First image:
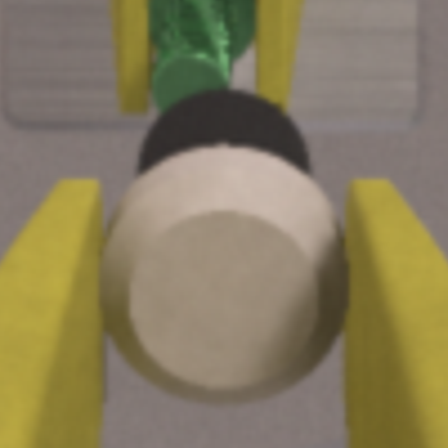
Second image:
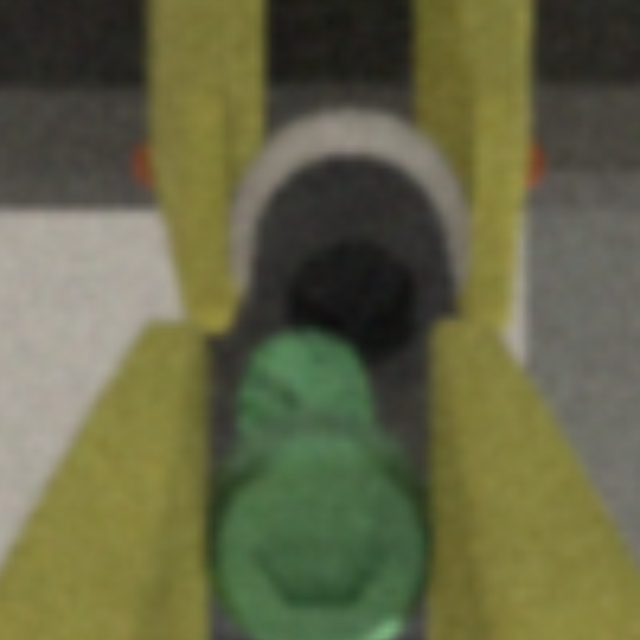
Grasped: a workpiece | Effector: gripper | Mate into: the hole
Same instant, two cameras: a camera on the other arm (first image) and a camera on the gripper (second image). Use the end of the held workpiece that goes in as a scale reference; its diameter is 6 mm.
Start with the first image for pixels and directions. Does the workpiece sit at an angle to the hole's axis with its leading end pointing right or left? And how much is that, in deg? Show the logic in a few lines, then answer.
Leading end at (189, 91)
20 mm back along its center line: (201, 22)
If it were straight, that would be at (193, 26)
The difference has a component of 8.0 px right
At about 12.13 px/mm, that's 8.0 / 12.13 = 0.7 mm
Its back end leans asin(0.7 / 20) = 2° that way, so its leading end points left
Answer: left, 2°
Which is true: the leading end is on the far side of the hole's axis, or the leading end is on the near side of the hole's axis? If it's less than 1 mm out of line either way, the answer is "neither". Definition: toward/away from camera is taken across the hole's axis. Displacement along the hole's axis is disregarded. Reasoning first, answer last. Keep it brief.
Leading end at (189, 91), hole at (224, 171)
Gap along the axis ≈ 21.8 mm
Pushed straight in, it lands at (185, 180)
Its miss has a component of 9.3 px to the far side
Scale that way ≈ 14.54 px/mm
Offset = 9.3 / 14.54 = 0.6 mm
Answer: neither
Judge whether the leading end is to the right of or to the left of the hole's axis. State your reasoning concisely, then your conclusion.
Leading end at (189, 91), hole at (224, 171)
Gap along the axis ≈ 21.8 mm
Pushed straight in, it lands at (185, 180)
Its miss has a component of 38.4 px left
Scale that way ≈ 15.23 px/mm
Offset = 38.4 / 15.23 = 2.5 mm
Answer: left
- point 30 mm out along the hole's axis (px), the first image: (224, 55)
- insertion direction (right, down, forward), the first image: [0.00, 0.36, -0.93]
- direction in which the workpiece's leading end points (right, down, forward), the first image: [-0.03, 0.37, -0.93]
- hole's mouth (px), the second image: (352, 306)
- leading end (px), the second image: (302, 390)
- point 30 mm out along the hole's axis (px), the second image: (358, 445)
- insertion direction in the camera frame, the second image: [0.04, -0.29, 0.96]
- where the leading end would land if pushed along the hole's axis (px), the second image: (304, 296)
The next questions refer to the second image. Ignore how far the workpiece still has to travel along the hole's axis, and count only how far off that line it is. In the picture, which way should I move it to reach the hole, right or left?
right
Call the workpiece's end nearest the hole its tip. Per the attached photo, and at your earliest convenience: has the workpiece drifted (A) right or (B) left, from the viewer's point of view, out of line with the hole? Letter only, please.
B
